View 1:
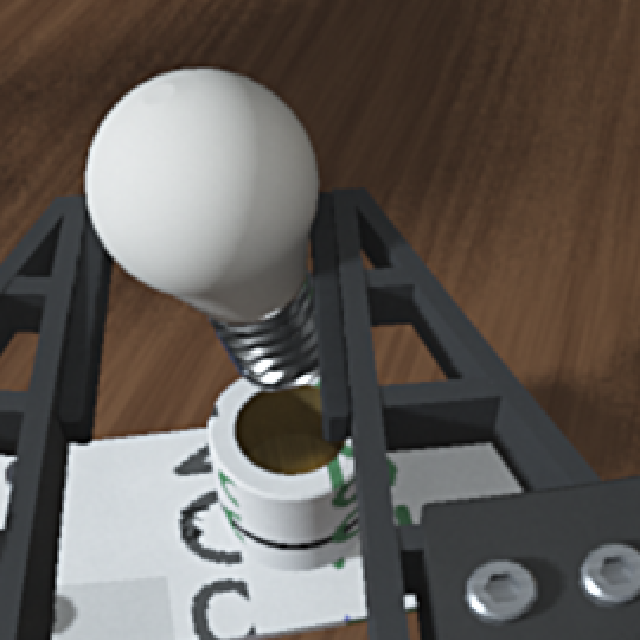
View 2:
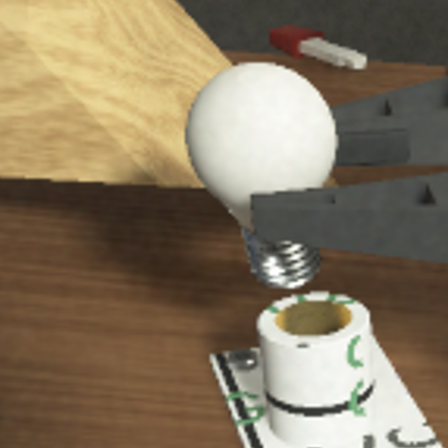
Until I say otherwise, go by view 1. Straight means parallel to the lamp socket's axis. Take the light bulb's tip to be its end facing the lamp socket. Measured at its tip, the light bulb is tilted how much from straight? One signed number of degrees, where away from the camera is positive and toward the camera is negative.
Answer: -5°

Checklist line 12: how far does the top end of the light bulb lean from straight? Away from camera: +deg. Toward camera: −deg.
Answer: 5°

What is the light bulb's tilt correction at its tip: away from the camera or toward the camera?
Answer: The tip needs 5° away from the camera.

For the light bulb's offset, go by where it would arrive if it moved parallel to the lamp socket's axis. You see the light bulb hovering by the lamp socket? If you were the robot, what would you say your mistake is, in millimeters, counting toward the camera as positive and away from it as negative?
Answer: -4 mm

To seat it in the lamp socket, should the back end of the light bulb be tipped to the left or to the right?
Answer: right

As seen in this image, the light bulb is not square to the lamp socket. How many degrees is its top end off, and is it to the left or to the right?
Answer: 17 degrees, to the left

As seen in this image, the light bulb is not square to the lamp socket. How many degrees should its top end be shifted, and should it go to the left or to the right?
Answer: 17 degrees, to the right
